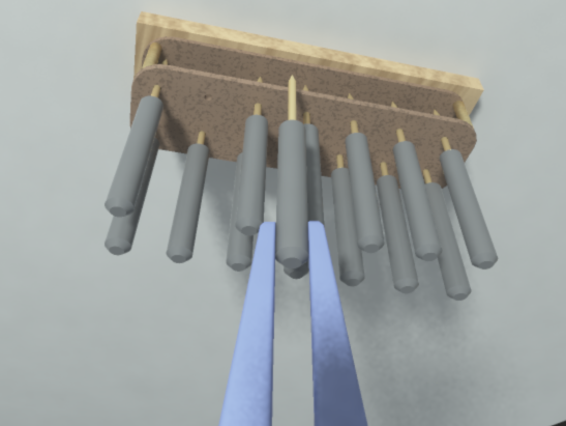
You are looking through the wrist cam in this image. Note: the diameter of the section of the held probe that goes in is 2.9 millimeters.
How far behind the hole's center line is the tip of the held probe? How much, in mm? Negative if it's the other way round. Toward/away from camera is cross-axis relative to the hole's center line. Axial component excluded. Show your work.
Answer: Tip at [292, 75], hole at [208, 97]
Gap along the axis ≈ 3.7 mm
Pushed straight in, it lands at [292, 69]
Its miss has a component of 35.7 px toward the viewer
Scale that way ≈ 2.02 px/mm
Offset = 35.7 / 2.02 = 17.7 mm
So: -17.7
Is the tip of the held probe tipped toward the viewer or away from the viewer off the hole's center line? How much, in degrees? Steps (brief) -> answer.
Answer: If it were straight, the held probe would be seen about 36° from end-on
It's seen about 36° from end-on
Its rear end leans 36 - 36 = 0°
So: 0°
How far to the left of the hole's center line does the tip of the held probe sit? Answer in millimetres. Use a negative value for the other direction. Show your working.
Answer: Tip at [292, 75], hole at [208, 97]
Gap along the axis ≈ 3.7 mm
Pushed straight in, it lands at [292, 69]
Its miss has a component of 80.8 px to the right
Scale that way ≈ 2.53 px/mm
Offset = 80.8 / 2.53 = 31.9 mm
So: -31.9
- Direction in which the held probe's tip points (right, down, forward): [0.01, -0.65, 0.76]
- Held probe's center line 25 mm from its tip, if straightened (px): [292, 117]
